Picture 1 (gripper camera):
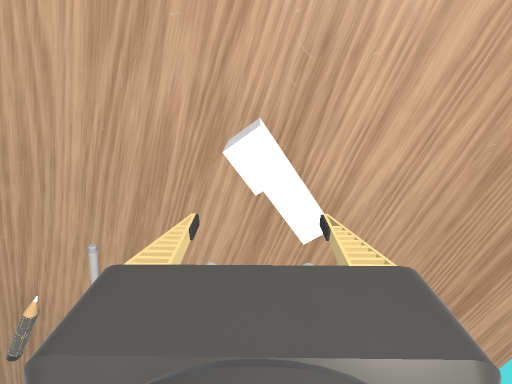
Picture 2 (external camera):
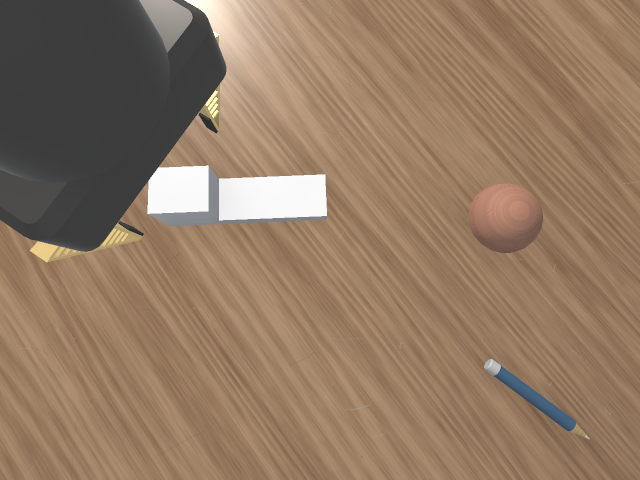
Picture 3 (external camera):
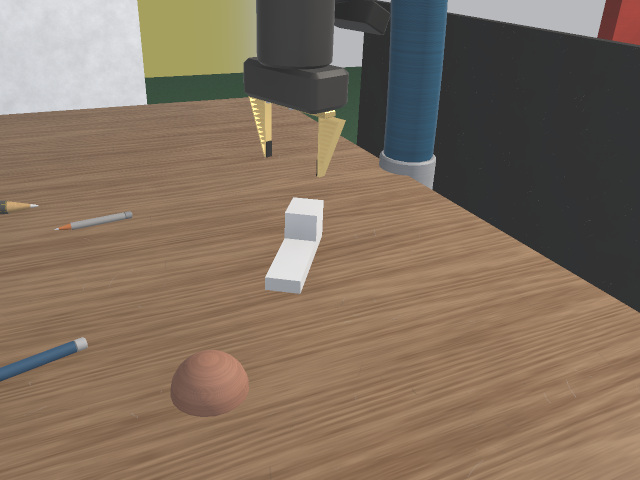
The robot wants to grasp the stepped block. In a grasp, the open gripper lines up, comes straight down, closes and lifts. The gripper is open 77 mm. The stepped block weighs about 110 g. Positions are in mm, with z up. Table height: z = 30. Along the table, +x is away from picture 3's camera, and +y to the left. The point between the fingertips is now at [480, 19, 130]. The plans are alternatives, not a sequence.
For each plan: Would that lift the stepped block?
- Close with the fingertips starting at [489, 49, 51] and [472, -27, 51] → Yes
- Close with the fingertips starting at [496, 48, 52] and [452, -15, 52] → No
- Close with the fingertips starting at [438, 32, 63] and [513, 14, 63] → No
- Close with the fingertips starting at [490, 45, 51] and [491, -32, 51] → Yes
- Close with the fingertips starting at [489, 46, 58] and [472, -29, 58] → Yes
